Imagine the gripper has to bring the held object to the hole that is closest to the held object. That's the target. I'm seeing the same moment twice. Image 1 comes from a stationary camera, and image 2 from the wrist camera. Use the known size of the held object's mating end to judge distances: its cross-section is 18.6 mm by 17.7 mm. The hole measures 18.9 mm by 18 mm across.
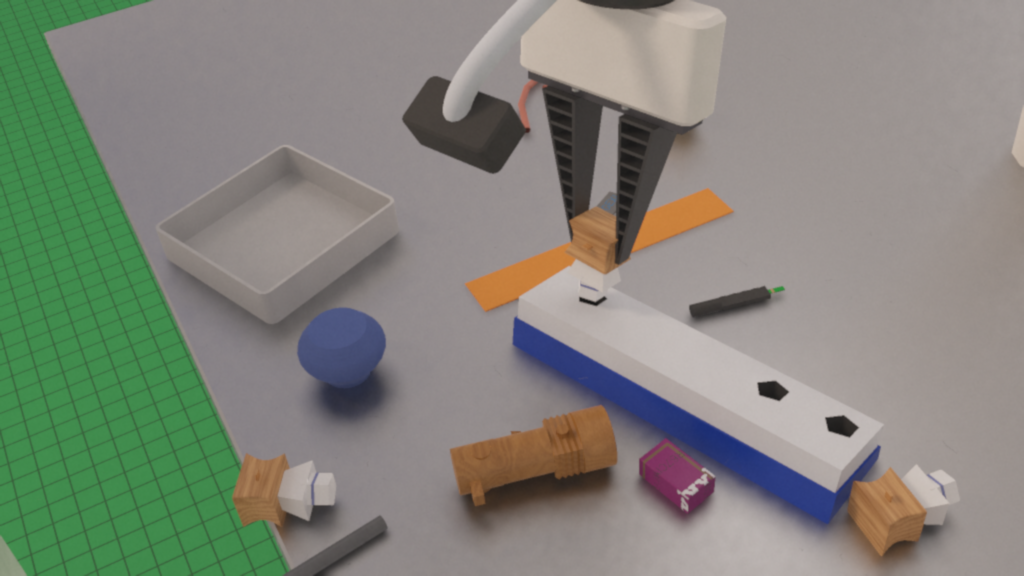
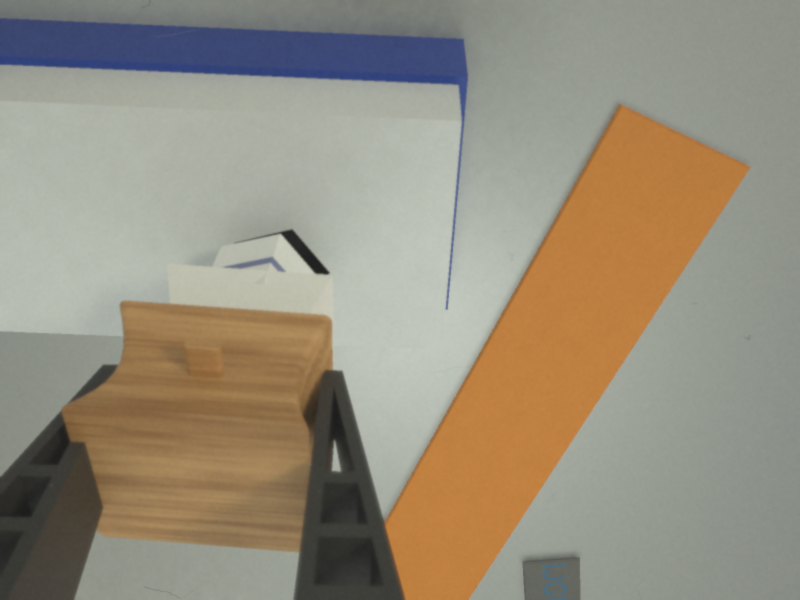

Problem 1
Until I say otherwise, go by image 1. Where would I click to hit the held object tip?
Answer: [591, 292]
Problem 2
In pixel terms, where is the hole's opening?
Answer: [591, 297]
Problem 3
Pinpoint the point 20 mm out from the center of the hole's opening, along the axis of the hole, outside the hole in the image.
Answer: [595, 270]
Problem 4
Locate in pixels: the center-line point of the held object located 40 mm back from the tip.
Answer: [600, 238]
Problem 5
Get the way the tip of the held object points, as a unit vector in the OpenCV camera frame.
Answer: [-0.10, 0.81, 0.57]
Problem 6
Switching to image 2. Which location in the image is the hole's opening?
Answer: [278, 270]
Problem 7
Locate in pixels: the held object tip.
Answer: [267, 273]
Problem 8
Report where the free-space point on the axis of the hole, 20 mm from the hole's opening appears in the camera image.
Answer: [262, 335]
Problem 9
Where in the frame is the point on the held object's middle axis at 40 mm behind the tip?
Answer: [213, 431]
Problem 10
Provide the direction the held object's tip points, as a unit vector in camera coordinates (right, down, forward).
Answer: [0.07, -0.61, 0.79]
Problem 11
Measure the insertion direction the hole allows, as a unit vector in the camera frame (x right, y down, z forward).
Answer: [0.02, -0.59, 0.80]
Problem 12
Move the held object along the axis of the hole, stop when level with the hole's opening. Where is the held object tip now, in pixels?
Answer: [272, 256]
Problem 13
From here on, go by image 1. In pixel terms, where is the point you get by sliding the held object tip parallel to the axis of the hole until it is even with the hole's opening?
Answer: [590, 300]
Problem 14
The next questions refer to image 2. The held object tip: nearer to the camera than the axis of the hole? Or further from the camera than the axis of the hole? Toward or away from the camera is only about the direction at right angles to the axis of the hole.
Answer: Nearer
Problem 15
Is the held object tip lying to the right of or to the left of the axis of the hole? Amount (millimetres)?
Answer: Left, 1.8 mm
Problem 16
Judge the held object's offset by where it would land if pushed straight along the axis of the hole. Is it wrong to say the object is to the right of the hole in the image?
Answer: Yes
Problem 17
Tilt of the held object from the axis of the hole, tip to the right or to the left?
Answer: Right
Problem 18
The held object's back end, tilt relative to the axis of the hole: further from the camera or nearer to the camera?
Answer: Further
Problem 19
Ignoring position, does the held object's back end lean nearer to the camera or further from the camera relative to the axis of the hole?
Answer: Further
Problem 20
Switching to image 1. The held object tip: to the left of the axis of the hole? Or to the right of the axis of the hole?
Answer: Left
